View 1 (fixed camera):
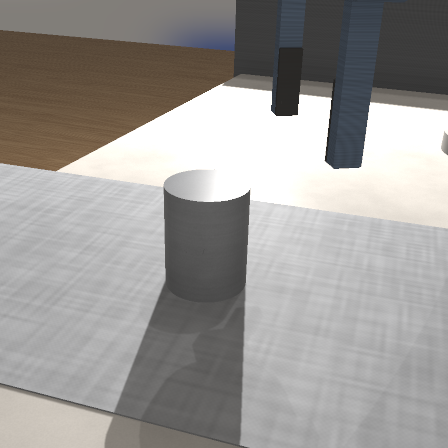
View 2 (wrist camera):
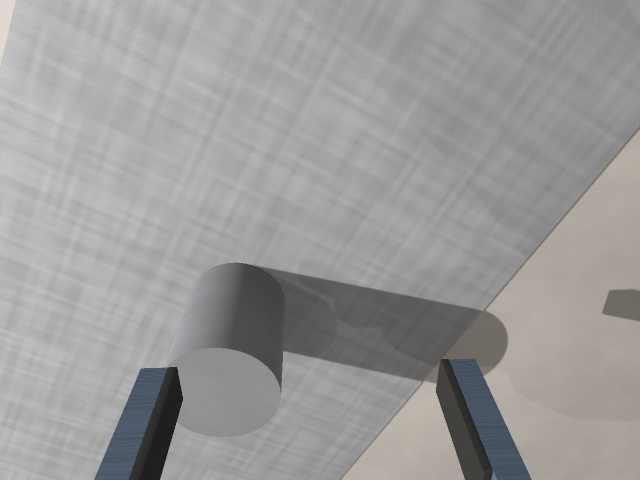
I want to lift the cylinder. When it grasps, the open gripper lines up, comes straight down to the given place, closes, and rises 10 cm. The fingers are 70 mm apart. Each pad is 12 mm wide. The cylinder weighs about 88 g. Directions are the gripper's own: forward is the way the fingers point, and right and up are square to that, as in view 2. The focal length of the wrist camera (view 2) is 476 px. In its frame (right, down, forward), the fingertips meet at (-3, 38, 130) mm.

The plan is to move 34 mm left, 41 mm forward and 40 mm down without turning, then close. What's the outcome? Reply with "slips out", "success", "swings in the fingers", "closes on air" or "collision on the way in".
success

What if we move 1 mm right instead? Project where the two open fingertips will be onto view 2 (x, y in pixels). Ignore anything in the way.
(185, 382) and (441, 374)

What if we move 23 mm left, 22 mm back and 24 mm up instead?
(27, 376) and (368, 366)

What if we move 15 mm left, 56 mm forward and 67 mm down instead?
(197, 403) and (355, 398)

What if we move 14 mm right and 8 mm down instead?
(233, 401) and (481, 393)

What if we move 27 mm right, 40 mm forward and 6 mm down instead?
(286, 309) and (483, 304)

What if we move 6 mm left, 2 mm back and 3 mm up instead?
(155, 380) and (418, 372)
